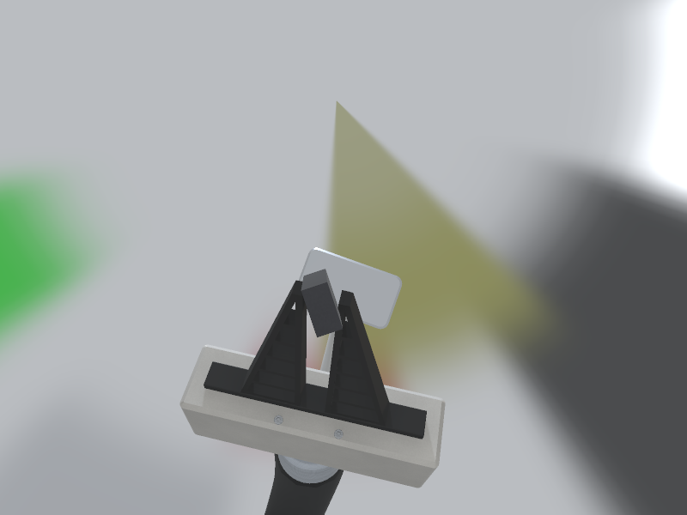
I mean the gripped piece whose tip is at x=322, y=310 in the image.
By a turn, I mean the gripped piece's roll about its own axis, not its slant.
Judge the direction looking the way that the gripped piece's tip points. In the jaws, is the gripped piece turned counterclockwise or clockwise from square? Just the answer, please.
clockwise
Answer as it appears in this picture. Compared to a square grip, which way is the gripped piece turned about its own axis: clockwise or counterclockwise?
counterclockwise
